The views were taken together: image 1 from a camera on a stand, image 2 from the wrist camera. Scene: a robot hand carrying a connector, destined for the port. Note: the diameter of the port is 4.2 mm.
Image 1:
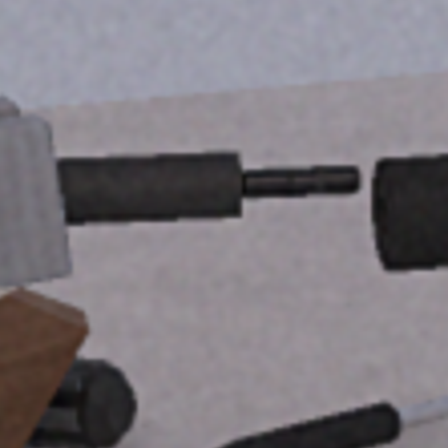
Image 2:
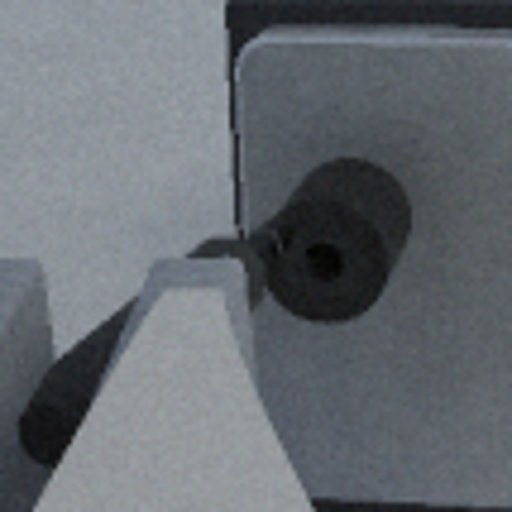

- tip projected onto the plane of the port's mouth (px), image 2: (284, 225)
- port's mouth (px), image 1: (384, 215)
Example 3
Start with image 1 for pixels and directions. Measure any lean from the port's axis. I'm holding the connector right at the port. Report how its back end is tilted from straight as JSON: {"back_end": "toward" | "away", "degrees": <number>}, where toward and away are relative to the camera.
{"back_end": "away", "degrees": 7}
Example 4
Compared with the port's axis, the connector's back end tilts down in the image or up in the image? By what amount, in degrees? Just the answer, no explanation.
up, 2°
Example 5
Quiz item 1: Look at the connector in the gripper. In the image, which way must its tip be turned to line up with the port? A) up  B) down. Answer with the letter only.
A
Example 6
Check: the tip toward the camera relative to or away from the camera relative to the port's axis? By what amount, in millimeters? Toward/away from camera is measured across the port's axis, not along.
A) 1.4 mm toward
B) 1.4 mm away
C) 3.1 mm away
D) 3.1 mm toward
C
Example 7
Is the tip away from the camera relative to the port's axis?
yes
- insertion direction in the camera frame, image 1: [0.98, -0.09, 0.19]
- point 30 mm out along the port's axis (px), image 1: (129, 234)
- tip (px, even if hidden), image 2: (279, 231)
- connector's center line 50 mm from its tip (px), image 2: (48, 435)
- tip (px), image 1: (359, 179)
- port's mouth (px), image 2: (323, 262)
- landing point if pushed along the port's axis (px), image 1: (375, 178)
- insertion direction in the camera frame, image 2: [0.11, -0.37, 0.92]
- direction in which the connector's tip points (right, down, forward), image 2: [0.23, -0.35, 0.91]
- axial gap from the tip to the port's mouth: 1.9 mm
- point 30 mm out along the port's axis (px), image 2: (250, 379)
